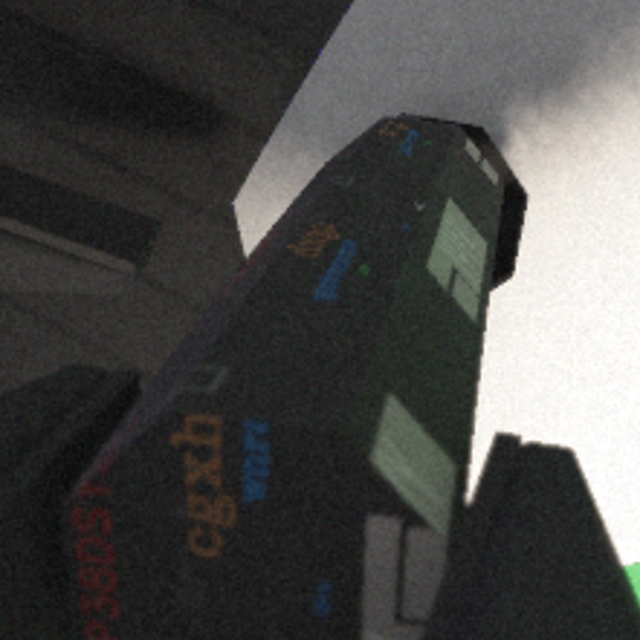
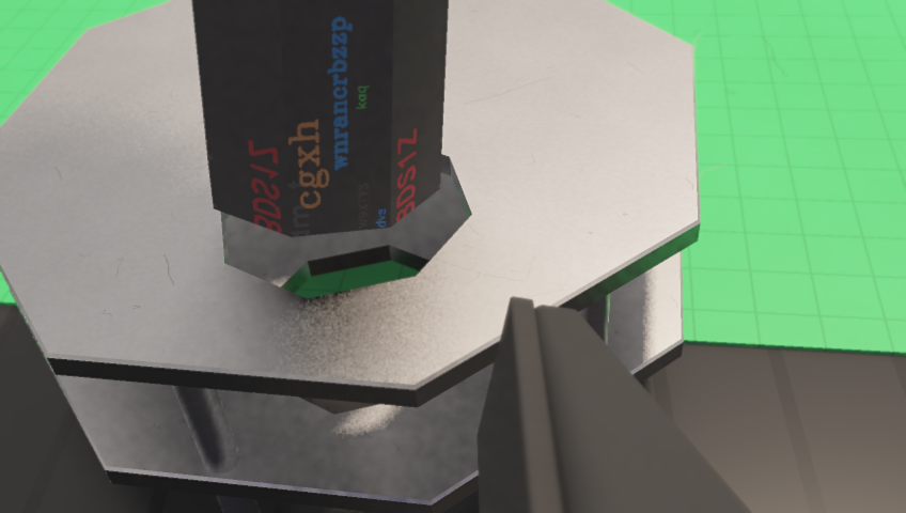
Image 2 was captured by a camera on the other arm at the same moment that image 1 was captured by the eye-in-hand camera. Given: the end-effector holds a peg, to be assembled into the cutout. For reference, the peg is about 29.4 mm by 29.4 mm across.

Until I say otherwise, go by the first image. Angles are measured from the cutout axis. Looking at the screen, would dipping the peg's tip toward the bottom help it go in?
Yes

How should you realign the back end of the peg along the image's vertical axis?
Tilt it up

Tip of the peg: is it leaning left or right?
Left.

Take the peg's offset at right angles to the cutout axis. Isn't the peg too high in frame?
Yes

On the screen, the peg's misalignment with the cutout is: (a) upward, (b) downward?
(a) upward

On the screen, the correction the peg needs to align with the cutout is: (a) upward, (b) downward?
(b) downward

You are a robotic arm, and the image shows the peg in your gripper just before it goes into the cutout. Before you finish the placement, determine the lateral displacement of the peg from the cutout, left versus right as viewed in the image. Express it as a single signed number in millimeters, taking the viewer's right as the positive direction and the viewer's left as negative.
-0.7 mm

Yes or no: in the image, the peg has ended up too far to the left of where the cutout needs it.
Yes

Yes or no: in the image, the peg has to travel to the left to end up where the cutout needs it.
No
